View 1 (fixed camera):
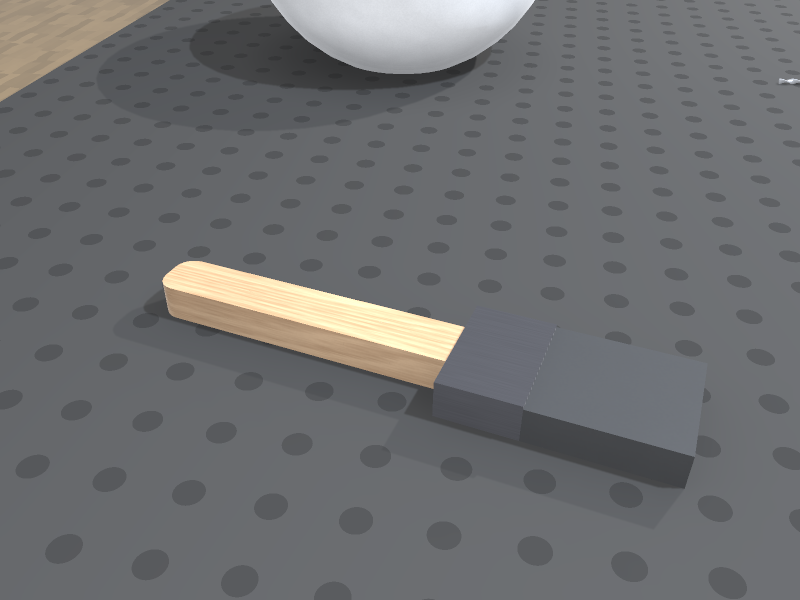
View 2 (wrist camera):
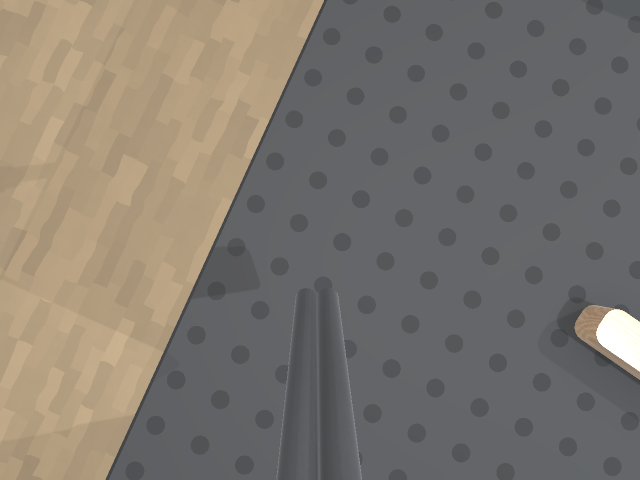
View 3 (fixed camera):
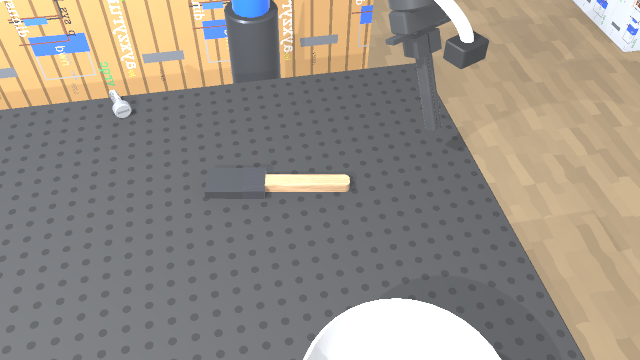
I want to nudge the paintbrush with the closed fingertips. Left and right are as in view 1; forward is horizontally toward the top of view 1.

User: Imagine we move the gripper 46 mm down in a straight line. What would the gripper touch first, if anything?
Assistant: The table
